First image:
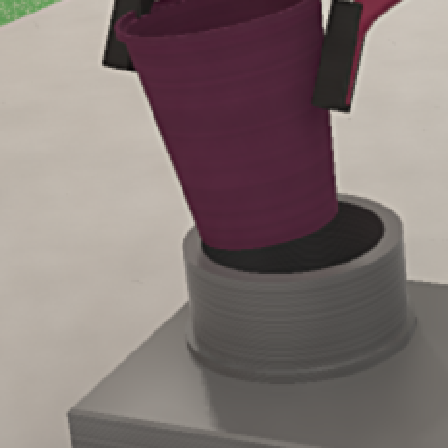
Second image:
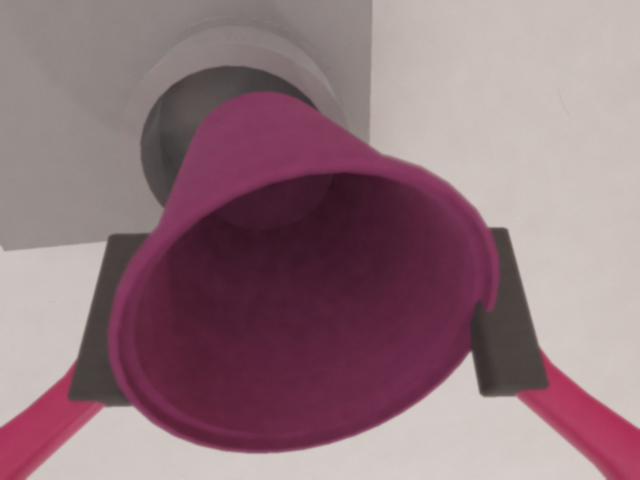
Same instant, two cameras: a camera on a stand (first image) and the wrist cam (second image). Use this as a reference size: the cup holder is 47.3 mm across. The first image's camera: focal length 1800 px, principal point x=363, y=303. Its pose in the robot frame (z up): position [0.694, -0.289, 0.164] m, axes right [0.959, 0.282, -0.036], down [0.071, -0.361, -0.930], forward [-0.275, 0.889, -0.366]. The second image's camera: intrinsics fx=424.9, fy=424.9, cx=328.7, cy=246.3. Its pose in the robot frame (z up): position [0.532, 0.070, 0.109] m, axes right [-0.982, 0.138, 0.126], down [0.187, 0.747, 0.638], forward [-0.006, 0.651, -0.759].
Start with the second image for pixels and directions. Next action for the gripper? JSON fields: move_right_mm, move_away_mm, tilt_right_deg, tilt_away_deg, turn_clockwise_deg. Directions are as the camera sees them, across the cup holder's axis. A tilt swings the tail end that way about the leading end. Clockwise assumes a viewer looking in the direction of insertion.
{"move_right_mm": -5.9, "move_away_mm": 1.6, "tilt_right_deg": -8, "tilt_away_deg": 1, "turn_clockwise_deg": 0}
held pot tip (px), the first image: x=269, y=221
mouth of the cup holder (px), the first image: x=292, y=234
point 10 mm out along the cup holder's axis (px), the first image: x=289, y=198
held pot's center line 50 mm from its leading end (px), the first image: x=226, y=33
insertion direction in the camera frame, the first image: [0.07, 0.90, 0.44]
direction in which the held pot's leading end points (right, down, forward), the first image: [0.19, 0.91, 0.38]
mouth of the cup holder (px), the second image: x=241, y=166
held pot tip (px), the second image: x=265, y=167
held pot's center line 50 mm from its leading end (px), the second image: x=311, y=304
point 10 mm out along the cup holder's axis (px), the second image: x=239, y=184
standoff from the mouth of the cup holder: 3 mm
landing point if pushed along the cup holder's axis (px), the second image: x=265, y=162
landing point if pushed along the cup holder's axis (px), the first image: x=270, y=233
